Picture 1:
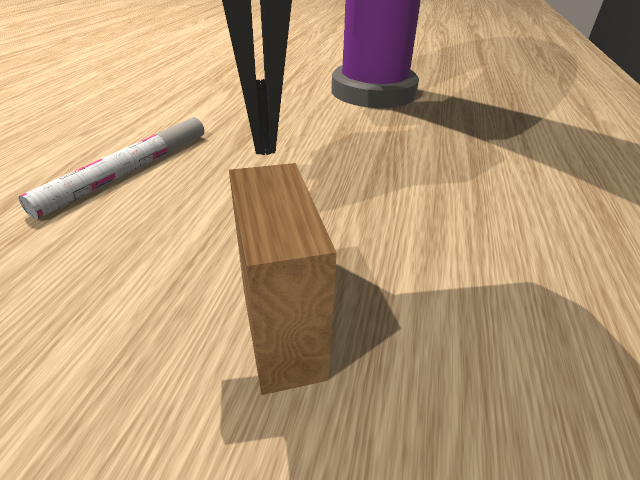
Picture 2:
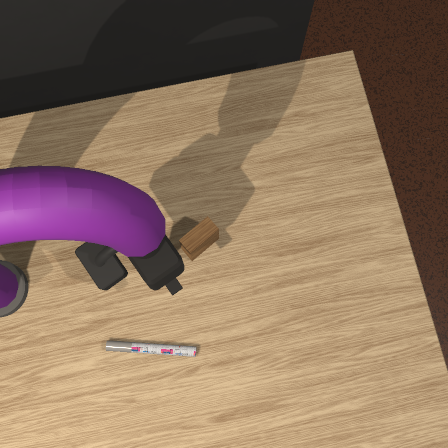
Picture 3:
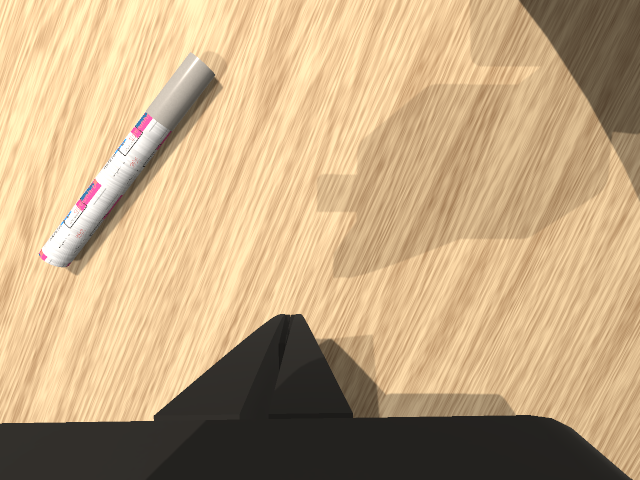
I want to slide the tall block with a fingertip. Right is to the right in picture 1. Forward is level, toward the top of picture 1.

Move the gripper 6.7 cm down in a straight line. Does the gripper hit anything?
Yes
